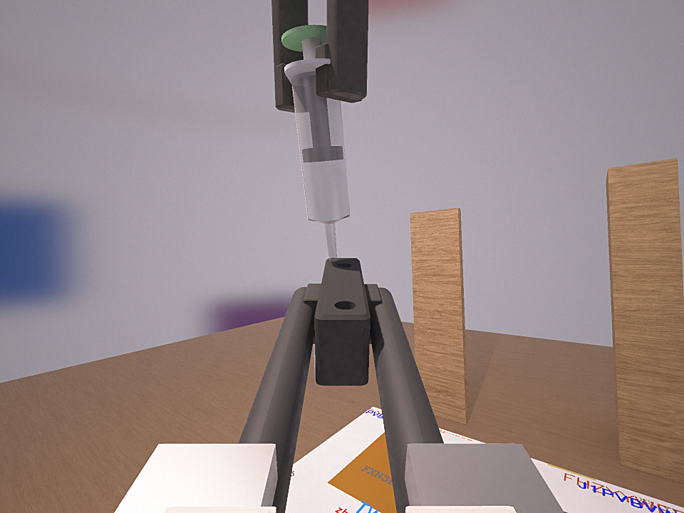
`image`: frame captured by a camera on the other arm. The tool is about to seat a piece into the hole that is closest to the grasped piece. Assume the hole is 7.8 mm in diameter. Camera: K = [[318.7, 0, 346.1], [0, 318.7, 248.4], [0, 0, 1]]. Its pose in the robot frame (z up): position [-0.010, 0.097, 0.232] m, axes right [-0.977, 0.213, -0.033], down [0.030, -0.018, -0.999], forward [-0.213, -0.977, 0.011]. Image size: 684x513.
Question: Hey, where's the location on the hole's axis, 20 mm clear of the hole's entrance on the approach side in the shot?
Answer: [345, 226]
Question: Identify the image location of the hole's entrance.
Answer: [344, 265]
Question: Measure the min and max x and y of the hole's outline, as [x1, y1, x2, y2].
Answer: [337, 263, 352, 267]
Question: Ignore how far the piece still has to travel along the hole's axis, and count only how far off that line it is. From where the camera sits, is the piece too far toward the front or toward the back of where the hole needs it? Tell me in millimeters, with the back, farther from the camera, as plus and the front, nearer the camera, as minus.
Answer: +5.7 mm
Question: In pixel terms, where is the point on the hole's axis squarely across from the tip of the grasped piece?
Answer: [344, 262]
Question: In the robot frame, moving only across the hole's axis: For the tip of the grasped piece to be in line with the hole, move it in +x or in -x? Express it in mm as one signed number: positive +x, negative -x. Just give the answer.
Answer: -4.8
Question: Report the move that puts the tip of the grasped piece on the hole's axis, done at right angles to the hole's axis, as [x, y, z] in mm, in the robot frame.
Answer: [-4.8, 6.6, -1.6]
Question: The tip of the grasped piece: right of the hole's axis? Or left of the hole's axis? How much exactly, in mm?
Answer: Left, 6.1 mm
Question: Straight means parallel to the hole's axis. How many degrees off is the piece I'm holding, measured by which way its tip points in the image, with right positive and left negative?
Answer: 5.4°
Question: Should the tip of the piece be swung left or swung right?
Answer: It should be swung left.
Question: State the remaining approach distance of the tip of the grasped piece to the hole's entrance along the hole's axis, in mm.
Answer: 1.8 mm
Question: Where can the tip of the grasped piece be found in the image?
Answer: [333, 259]
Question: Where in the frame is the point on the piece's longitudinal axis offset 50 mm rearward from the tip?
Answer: [323, 161]
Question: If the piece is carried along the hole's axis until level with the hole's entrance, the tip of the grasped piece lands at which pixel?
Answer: [333, 262]
